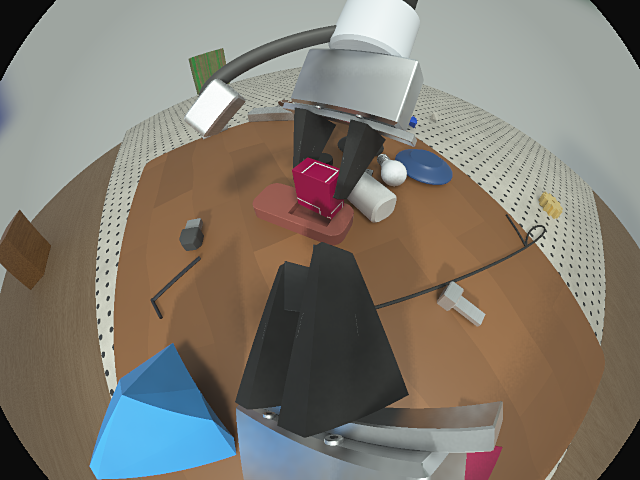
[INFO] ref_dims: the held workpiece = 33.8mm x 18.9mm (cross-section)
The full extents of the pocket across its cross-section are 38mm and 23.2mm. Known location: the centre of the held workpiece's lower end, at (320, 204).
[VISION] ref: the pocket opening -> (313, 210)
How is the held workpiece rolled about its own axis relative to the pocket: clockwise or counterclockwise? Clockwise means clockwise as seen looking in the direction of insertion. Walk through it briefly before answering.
Across its leading end, its midline runs from (305, 197) to (337, 212)
Matched to the pocket, that would run from (303, 199) to (339, 210)
So it's rolled about 9° clockwise
Final answer: clockwise
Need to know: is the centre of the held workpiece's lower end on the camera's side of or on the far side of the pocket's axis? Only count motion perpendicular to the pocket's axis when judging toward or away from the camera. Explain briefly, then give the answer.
Leading end at (320, 204), pocket at (313, 210)
Gap along the axis ≈ 8.5 mm
Pushed straight in, it lands at (321, 211)
Its miss has a component of 1.5 px towards the camera
Scale that way ≈ 0.81 px/mm
Offset = 1.5 / 0.81 = 1.9 mm
Final answer: camera's side
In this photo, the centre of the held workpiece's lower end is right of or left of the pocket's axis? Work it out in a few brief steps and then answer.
Leading end at (320, 204), pocket at (313, 210)
Gap along the axis ≈ 8.5 mm
Pushed straight in, it lands at (321, 211)
Its miss has a component of 8.0 px right
Scale that way ≈ 1.15 px/mm
Offset = 8.0 / 1.15 = 7.0 mm
Final answer: right
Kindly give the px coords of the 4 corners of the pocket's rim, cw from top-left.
(301, 196), (338, 209), (326, 227), (287, 213)
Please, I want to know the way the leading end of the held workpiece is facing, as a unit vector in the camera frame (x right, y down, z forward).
[0.06, 0.57, 0.82]
